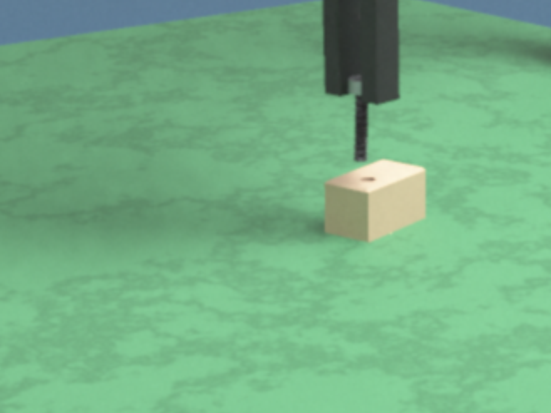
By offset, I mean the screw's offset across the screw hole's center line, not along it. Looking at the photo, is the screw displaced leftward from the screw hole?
Yes
